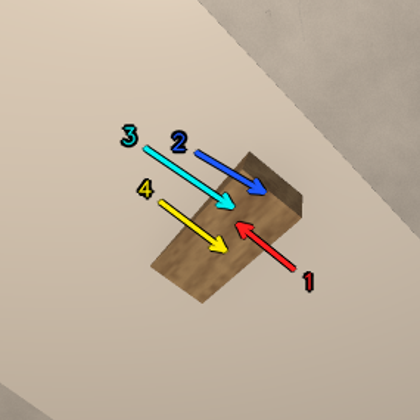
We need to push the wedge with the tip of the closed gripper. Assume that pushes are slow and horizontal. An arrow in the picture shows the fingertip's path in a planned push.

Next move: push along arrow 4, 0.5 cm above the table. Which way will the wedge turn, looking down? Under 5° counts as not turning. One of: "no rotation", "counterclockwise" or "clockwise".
counterclockwise
